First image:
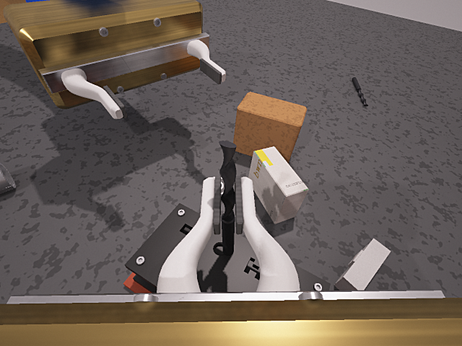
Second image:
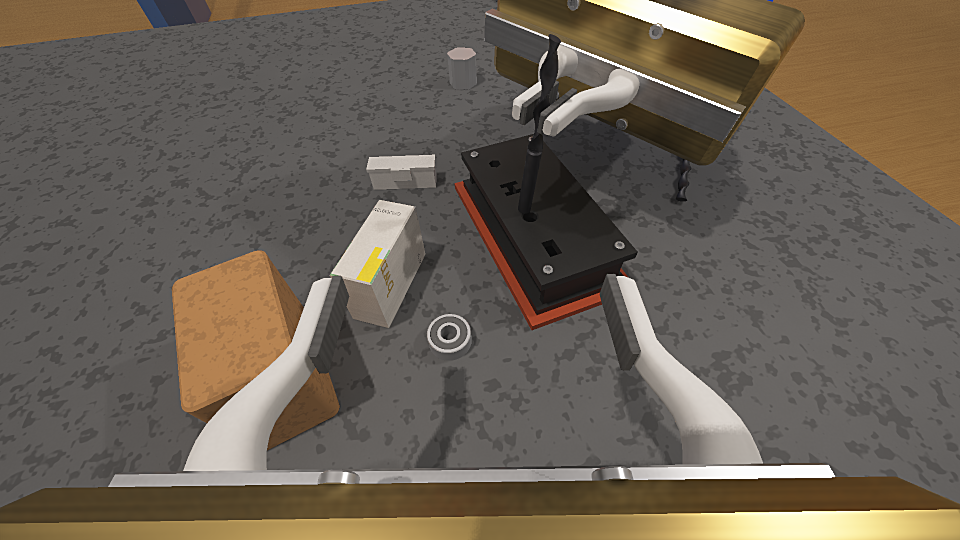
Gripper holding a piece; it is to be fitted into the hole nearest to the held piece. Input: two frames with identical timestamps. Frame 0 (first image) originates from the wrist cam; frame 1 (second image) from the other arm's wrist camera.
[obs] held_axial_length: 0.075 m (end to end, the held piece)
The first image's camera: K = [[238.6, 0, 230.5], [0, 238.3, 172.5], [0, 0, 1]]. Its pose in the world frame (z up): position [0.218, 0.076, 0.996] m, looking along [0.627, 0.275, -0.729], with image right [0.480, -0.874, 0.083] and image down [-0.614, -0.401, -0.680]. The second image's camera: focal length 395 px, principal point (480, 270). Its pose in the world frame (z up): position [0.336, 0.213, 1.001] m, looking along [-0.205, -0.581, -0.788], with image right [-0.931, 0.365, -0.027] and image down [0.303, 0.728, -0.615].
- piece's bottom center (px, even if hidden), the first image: (228, 251)
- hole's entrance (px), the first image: (220, 248)
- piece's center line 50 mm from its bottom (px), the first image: (227, 193)
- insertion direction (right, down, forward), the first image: [-0.08, 0.68, 0.73]
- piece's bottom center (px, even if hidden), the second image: (524, 209)
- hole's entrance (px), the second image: (530, 216)
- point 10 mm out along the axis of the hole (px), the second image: (531, 199)
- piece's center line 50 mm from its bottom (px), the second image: (541, 111)
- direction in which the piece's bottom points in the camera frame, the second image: [-0.03, 0.58, 0.82]
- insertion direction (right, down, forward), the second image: [0.03, 0.62, 0.79]
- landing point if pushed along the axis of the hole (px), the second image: (524, 210)
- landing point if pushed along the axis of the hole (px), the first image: (228, 251)

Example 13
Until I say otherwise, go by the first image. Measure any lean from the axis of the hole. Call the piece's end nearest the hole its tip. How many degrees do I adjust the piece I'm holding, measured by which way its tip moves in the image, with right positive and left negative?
-4°

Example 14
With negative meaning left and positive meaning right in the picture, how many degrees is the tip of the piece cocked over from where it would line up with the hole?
4°

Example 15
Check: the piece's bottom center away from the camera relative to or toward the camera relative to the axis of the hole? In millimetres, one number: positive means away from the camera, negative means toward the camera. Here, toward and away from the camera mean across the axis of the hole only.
-1

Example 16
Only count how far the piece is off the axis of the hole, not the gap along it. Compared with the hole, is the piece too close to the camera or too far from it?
Too close

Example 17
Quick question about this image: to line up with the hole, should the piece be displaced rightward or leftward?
It should be displaced leftward.

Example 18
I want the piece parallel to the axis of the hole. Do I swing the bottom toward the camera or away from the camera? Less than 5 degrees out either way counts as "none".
none

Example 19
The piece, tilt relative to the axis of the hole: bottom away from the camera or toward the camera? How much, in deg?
away, 1 degree
